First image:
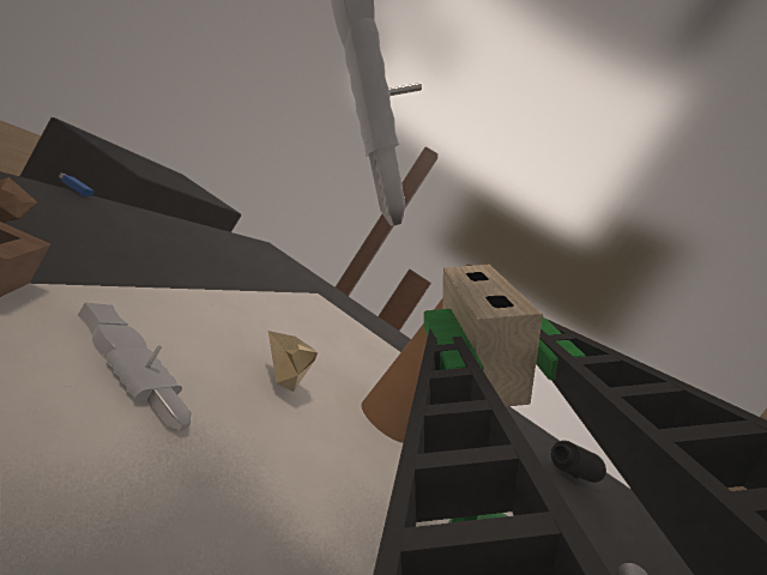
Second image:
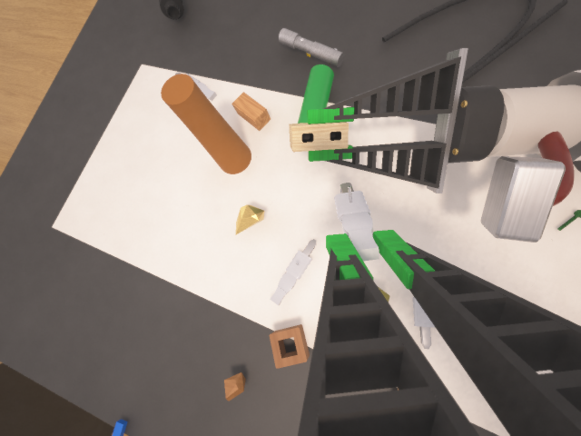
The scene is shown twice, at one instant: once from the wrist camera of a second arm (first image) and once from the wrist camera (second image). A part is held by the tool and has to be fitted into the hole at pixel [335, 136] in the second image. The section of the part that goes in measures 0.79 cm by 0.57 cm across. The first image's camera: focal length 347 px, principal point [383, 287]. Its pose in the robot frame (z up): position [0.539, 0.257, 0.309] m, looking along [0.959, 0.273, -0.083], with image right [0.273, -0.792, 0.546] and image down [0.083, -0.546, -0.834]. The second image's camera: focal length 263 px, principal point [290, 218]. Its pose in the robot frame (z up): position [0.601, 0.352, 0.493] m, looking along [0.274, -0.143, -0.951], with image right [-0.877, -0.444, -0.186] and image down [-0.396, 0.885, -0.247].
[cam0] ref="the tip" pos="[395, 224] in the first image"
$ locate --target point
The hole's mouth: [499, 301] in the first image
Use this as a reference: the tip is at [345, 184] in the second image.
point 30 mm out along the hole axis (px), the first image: [507, 200]
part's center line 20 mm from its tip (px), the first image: [380, 145]
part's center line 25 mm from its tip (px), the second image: [349, 201]
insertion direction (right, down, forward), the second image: [-0.07, -0.39, 0.92]
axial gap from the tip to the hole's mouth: 25.8 mm
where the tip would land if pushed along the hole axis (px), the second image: [336, 175]
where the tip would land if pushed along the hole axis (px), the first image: [399, 311]
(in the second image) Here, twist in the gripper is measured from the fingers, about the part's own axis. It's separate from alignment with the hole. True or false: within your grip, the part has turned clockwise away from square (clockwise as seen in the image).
False
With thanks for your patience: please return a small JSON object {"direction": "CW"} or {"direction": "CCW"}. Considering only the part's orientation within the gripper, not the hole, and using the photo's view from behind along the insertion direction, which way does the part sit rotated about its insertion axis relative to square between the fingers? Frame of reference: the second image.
{"direction": "CCW"}
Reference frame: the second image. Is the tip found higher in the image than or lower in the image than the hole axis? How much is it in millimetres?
30.1 mm lower
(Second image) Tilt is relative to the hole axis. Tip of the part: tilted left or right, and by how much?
Right by 7.3°
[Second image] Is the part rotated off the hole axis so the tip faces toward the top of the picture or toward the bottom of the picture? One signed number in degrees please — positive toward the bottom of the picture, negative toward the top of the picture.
-8.4
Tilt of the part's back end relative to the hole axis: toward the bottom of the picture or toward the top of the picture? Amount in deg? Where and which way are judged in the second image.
8.4° down
